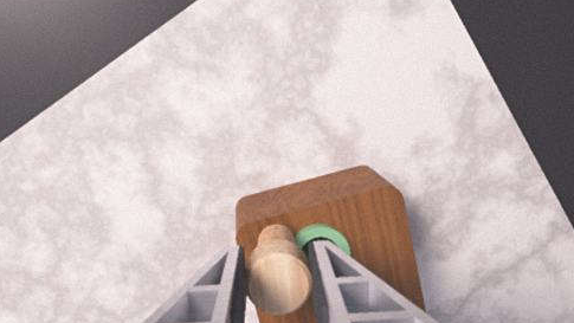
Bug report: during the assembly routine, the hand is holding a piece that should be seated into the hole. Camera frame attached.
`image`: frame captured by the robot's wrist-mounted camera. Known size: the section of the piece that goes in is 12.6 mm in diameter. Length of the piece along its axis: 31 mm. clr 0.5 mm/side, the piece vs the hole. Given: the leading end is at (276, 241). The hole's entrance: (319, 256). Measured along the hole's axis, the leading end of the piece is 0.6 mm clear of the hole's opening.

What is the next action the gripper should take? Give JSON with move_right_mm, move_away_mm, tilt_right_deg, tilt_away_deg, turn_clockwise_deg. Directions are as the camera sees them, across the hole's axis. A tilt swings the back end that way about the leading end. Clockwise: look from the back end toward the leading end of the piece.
{"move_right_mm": 11.8, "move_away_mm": 10.0, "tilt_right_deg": 4, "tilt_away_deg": 1, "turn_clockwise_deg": 0}

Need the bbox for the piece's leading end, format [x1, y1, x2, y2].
[258, 224, 294, 258]

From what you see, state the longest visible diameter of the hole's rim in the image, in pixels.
41

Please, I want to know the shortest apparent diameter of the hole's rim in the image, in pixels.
38

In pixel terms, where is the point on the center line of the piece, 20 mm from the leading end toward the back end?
(277, 268)

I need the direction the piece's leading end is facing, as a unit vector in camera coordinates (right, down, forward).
[0.00, -0.24, 0.97]

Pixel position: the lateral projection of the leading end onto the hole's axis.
(320, 257)

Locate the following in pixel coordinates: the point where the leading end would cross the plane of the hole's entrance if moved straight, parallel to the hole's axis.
(276, 241)
